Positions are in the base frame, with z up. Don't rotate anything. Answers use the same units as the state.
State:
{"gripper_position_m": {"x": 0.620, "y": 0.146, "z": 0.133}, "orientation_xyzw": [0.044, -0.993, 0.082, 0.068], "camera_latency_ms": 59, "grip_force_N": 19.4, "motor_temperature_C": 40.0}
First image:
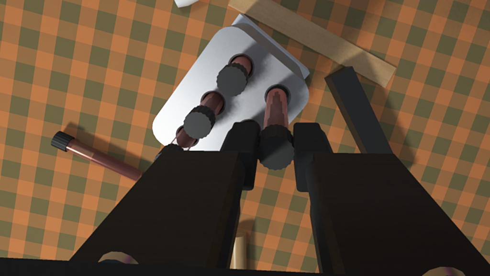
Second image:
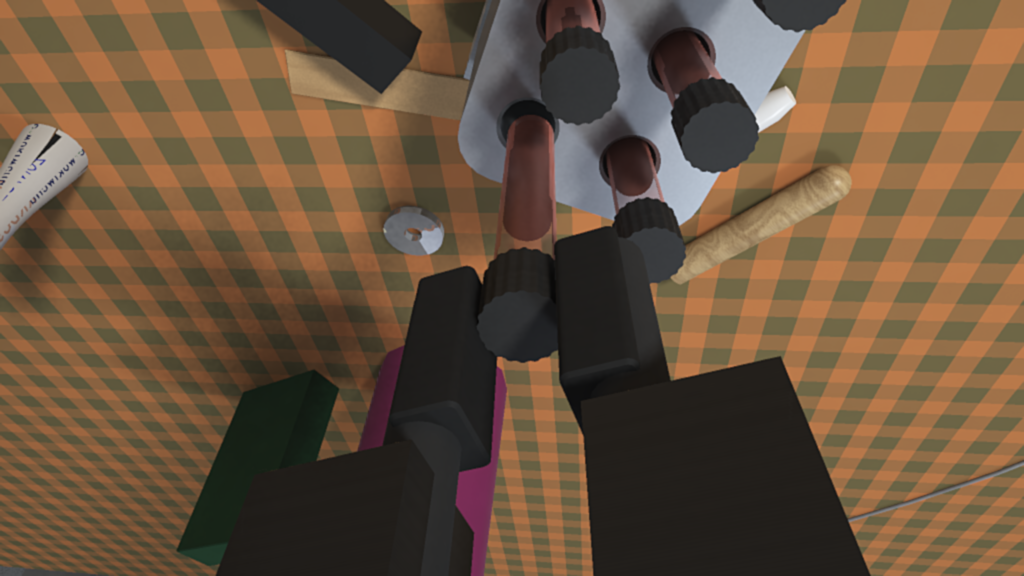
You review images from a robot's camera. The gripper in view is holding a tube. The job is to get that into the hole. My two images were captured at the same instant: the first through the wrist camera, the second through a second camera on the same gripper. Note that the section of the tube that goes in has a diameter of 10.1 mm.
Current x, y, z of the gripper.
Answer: {"x": 0.620, "y": 0.146, "z": 0.133}
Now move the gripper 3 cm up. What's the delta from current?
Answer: {"x": 0.000, "y": 0.000, "z": 0.030}
